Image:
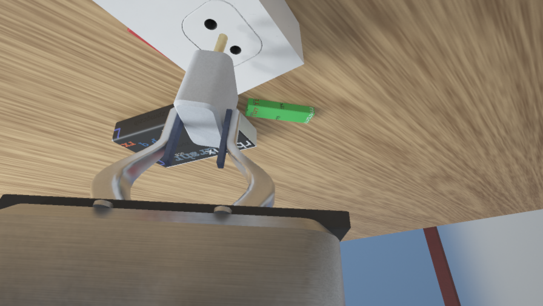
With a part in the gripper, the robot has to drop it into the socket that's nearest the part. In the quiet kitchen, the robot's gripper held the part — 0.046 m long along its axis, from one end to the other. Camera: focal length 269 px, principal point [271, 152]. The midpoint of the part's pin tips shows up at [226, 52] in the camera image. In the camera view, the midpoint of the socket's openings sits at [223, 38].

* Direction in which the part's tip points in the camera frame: [0.15, -0.88, 0.46]
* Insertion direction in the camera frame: [-0.04, -0.90, 0.44]
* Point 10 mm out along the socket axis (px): [223, 52]
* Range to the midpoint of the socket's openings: 15.1 cm
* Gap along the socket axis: 8.7 mm
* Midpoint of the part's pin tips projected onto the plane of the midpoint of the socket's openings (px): [226, 40]
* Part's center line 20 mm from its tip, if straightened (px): [224, 83]

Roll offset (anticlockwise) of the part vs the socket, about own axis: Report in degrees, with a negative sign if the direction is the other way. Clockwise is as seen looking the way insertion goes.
-33

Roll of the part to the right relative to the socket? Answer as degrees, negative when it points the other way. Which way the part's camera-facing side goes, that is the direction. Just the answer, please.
33

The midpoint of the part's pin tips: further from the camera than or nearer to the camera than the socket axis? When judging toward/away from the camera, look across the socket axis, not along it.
Further

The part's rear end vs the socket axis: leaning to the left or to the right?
Left

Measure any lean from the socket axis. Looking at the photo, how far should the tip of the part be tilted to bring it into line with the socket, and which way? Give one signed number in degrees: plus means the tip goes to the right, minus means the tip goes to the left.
-11°
